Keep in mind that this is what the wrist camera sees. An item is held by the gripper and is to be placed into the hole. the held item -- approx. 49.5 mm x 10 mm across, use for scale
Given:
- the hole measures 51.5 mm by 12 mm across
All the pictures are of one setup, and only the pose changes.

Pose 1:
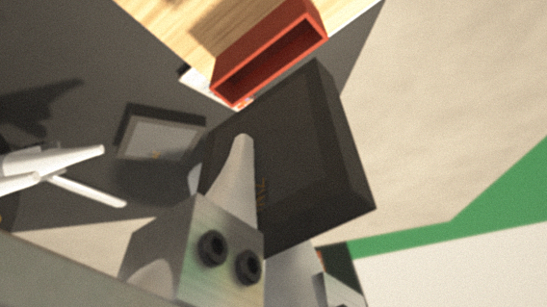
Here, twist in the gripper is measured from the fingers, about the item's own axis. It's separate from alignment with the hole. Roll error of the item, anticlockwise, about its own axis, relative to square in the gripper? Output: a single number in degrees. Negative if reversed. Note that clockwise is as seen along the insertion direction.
0
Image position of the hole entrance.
[265, 65]
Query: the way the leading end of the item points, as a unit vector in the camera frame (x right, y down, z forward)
[0.00, -0.56, 0.83]

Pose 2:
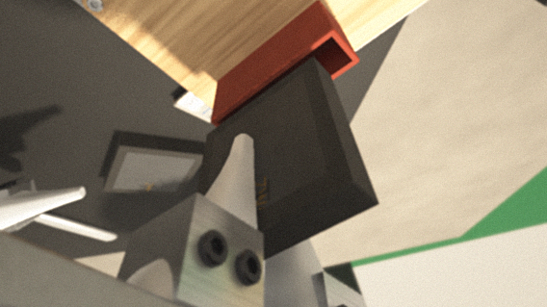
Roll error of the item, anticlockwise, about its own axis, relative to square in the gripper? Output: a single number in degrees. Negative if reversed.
0
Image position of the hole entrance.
[280, 93]
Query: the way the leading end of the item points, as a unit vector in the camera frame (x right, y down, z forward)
[-0.02, -0.55, 0.84]

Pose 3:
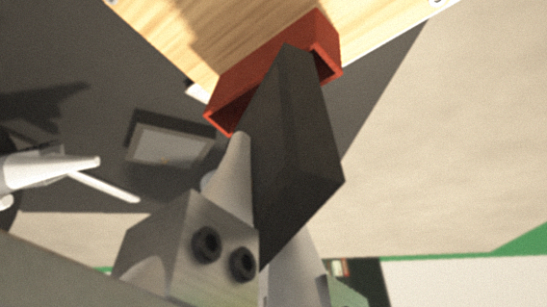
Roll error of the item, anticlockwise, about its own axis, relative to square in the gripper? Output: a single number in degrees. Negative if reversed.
+24
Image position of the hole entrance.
[266, 96]
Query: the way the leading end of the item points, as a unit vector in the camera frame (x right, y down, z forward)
[0.00, -0.56, 0.83]

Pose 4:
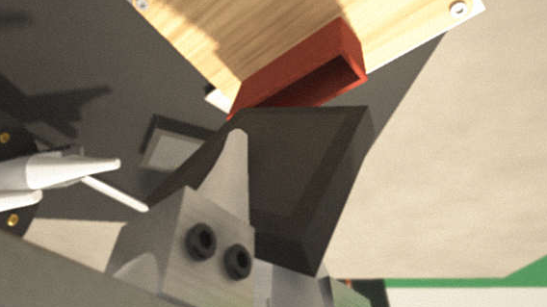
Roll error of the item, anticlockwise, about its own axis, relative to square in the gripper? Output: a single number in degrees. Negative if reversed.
-15
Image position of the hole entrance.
[290, 101]
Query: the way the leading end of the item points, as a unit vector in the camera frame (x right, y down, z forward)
[0.50, -0.46, 0.74]

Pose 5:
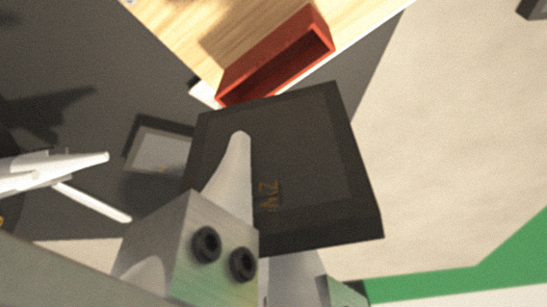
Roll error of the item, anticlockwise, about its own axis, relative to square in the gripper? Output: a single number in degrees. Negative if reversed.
-24
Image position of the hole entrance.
[271, 76]
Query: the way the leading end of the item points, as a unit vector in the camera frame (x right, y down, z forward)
[0.00, -0.56, 0.83]

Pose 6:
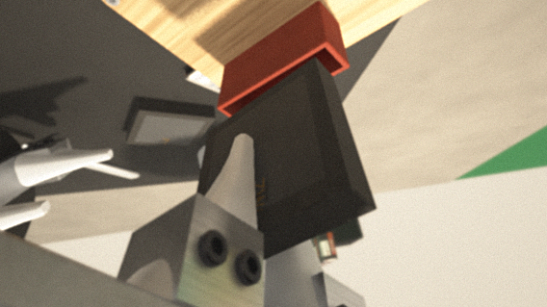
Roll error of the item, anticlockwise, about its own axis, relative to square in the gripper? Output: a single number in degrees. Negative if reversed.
0
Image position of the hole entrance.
[278, 89]
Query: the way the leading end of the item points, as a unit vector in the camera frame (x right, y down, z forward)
[0.00, -0.56, 0.83]

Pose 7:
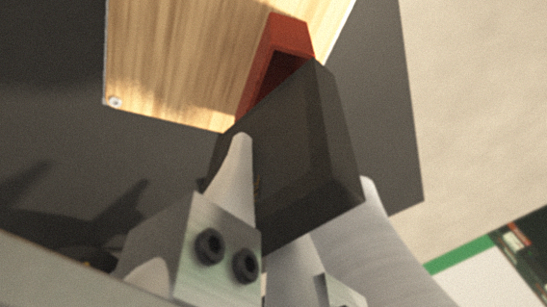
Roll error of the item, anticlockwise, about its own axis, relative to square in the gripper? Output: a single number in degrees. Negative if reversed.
+6
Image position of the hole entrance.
[267, 113]
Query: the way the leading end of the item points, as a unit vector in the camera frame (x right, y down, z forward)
[0.06, -0.52, 0.85]

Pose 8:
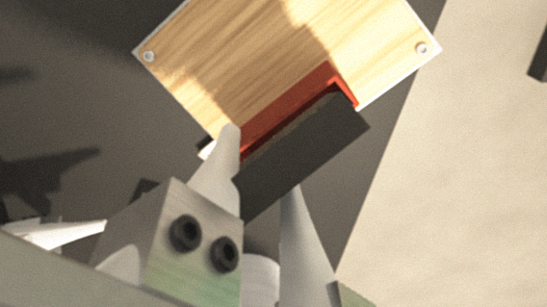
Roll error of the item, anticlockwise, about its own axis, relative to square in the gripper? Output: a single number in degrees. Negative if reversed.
-6
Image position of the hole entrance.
[292, 131]
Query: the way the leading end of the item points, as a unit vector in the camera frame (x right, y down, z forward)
[0.14, 0.05, 0.99]
